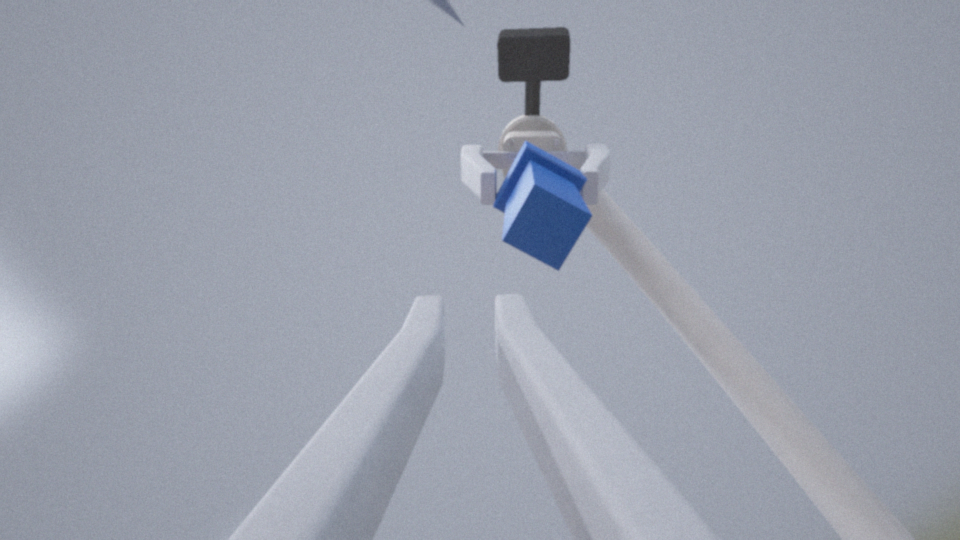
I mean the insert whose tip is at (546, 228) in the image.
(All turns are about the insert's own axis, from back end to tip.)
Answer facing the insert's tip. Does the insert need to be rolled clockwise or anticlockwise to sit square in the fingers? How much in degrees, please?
anticlockwise, 29°
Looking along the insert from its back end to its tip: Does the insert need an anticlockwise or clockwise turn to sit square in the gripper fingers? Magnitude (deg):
clockwise, 29°
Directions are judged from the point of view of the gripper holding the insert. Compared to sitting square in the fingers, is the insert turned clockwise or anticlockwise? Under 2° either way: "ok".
anticlockwise
